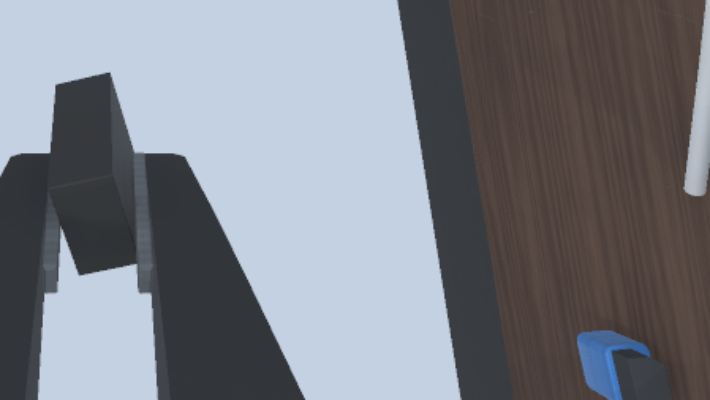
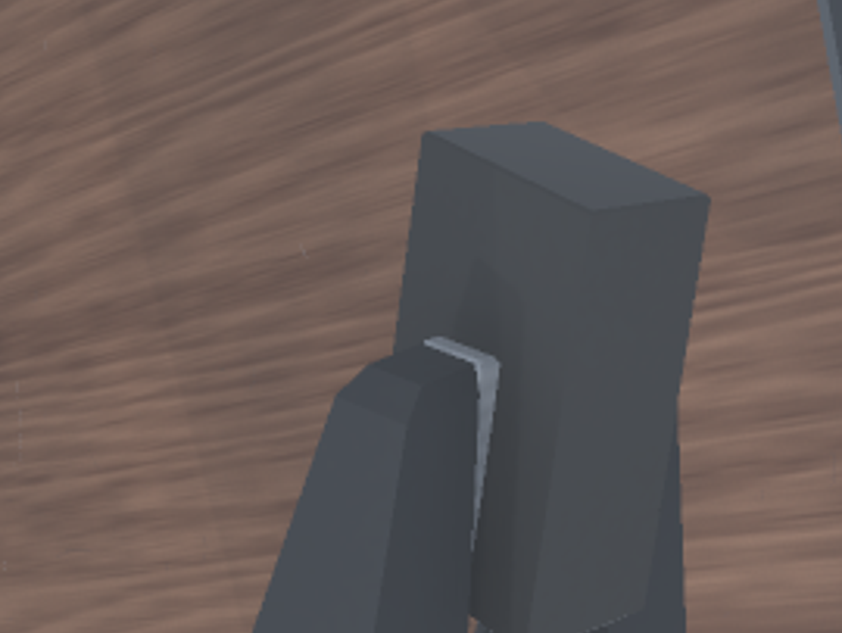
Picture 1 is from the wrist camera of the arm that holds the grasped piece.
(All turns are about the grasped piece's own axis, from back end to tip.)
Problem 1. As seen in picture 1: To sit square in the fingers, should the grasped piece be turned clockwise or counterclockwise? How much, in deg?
Clockwise, 15°
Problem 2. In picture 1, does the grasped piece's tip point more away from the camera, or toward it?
Away
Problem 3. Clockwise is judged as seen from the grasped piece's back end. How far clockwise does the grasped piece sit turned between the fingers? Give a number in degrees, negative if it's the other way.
-15
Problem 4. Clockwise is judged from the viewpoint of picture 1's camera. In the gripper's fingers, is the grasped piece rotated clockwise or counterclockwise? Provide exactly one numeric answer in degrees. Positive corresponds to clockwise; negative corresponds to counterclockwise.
-15
